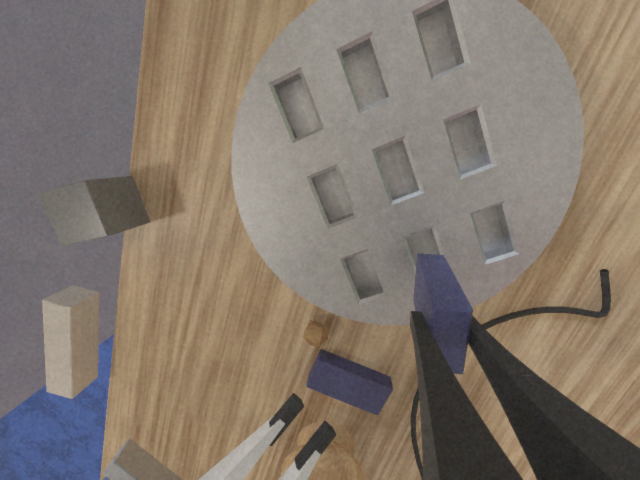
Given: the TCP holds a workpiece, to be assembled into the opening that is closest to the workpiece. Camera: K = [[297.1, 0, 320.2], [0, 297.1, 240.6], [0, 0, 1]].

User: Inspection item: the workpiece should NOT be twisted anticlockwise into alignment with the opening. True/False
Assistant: False
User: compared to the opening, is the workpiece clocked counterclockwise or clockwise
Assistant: clockwise
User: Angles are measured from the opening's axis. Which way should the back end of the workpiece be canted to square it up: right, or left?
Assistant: It should be canted right.
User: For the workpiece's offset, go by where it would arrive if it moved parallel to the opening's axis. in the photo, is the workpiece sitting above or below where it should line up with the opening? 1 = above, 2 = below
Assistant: 2
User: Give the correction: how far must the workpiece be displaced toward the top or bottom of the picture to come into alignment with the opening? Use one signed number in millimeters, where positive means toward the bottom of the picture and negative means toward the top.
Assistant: -7 mm
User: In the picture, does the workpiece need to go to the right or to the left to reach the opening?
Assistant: It needs to go to the right.
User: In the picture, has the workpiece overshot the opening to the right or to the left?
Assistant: It has overshot to the left.
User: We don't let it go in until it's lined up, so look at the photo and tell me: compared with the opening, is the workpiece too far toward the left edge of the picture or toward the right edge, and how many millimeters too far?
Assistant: Toward the left edge, 3 mm
